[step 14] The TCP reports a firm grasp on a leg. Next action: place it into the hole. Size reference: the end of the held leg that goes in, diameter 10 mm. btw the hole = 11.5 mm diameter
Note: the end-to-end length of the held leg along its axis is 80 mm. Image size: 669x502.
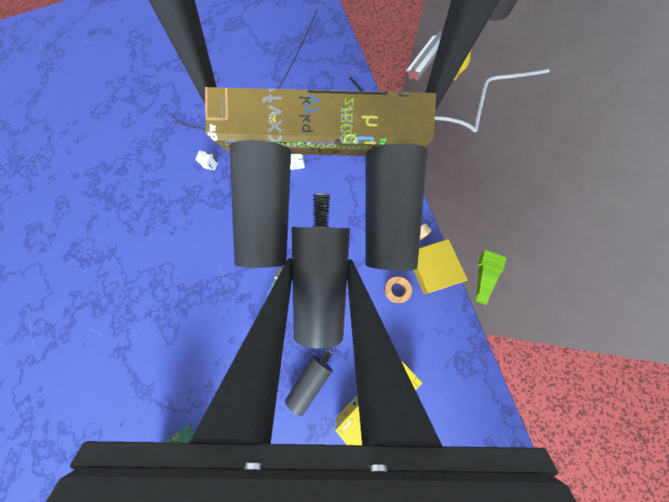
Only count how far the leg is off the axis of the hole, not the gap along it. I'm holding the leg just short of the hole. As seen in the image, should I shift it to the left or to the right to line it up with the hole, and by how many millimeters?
To the right, 3.3 mm

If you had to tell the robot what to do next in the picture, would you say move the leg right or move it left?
I'd say move it right.
